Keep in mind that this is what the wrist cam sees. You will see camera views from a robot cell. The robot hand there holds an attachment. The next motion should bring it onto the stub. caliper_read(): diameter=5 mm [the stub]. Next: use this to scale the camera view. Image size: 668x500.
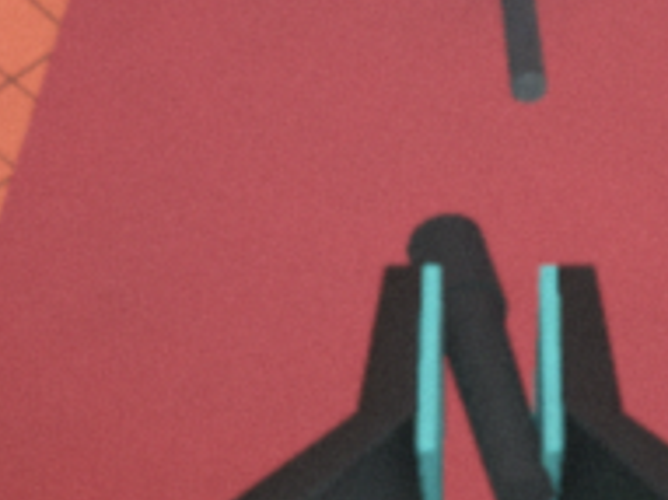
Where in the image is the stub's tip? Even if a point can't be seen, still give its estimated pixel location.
x=529, y=92

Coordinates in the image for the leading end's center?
x=445, y=244

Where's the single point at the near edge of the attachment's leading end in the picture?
x=439, y=212

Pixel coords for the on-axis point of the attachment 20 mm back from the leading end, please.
x=480, y=354

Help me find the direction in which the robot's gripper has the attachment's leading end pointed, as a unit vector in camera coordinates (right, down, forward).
[-0.20, -0.68, 0.71]

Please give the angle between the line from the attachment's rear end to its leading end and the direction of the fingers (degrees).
20

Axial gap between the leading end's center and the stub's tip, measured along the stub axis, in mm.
29.6 mm

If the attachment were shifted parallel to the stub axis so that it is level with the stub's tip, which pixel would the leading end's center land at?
x=435, y=76

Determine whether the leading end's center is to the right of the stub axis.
no

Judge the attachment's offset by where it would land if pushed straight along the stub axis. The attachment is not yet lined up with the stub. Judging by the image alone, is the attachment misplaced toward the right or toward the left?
Toward the left

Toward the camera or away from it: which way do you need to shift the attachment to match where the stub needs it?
Away

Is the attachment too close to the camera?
Yes.

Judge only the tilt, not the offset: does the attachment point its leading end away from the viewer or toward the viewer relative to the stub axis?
away

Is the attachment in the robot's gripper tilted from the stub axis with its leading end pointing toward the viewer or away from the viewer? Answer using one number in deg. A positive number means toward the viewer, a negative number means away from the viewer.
-11
